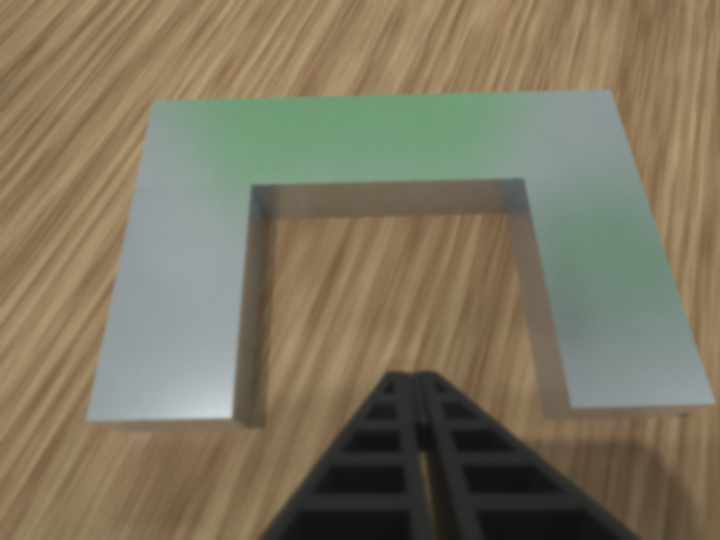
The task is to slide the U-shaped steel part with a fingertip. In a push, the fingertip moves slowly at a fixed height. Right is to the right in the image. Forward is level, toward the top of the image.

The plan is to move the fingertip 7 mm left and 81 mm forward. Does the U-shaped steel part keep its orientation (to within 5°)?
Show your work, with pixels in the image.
The push goes from (410, 386) to (370, 94).
In the image, it goes mostly up.
The center of mass is at (387, 218). Projected to the push's height, it's at (387, 212).
The push's line passes through the center of mass.
Pushing up, through the center of mass, slides it with almost no turn.
Answer: Yes
